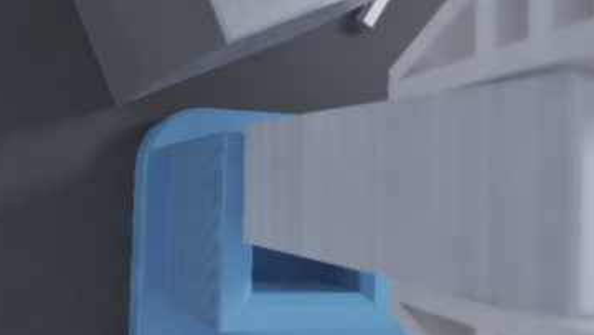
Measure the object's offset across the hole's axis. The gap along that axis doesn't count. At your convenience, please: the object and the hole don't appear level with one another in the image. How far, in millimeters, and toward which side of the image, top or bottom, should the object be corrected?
Toward the bottom, 8 mm
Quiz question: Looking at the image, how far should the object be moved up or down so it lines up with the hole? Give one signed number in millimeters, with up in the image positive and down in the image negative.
-8 mm
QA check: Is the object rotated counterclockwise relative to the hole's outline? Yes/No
Yes
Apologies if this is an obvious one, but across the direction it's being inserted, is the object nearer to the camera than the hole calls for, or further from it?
nearer
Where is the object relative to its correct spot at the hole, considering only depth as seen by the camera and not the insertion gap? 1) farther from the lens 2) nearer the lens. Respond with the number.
2
